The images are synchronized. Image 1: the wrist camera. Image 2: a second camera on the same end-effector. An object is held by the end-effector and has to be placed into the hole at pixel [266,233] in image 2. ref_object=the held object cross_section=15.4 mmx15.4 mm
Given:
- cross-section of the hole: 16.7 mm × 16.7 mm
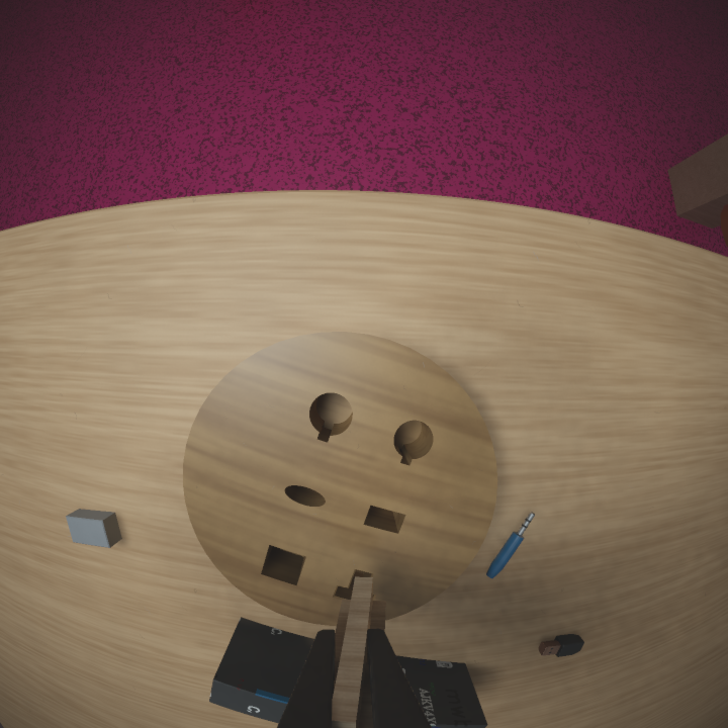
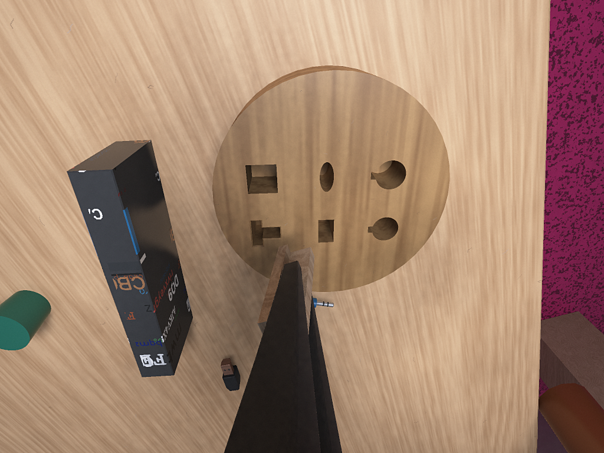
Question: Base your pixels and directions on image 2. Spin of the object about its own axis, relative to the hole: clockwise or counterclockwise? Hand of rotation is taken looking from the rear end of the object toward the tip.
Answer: Counterclockwise
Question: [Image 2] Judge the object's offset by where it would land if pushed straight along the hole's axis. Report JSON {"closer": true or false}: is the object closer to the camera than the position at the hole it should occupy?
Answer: {"closer": true}
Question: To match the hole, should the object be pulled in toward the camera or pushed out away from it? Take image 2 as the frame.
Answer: Pushed out
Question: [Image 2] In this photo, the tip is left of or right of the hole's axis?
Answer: Right
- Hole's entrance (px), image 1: [358, 587]
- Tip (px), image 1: [364, 593]
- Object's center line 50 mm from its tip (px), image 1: [347, 710]
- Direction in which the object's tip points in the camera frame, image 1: [0.10, -0.09, 0.99]
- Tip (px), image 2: [298, 255]
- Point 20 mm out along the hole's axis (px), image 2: [264, 251]
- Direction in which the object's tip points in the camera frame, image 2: [0.07, -0.41, 0.91]
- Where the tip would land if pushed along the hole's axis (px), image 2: [296, 226]
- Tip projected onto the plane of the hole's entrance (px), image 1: [362, 552]
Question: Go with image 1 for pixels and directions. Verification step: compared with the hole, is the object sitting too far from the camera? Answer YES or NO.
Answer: NO
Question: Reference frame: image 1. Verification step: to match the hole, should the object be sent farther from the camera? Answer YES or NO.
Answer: YES
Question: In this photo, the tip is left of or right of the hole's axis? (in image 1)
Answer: Right
